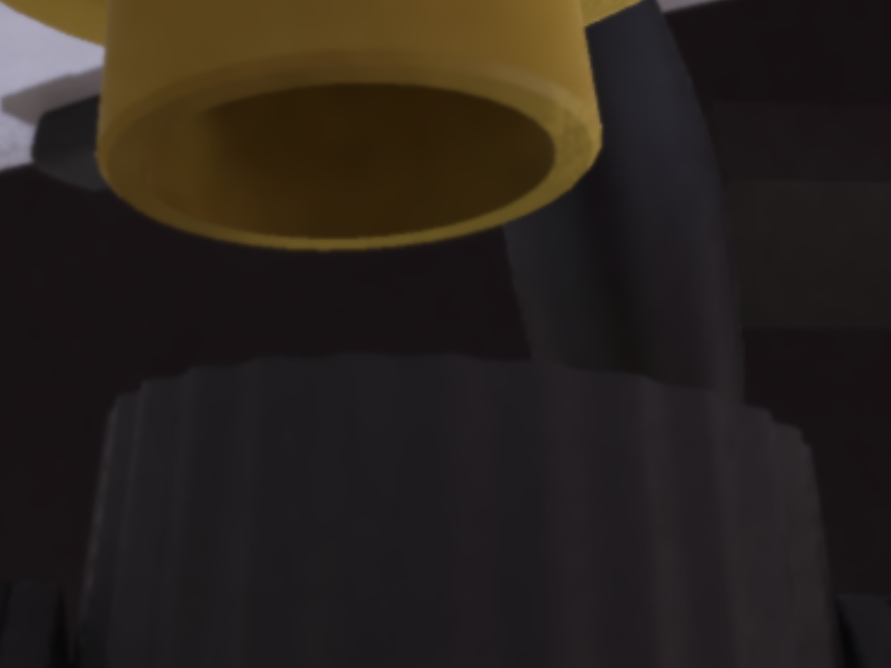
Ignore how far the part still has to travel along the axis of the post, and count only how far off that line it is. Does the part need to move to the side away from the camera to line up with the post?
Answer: No
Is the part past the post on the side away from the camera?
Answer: Yes
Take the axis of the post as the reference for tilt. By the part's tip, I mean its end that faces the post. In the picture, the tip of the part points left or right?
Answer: right
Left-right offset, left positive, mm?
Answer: -5 mm
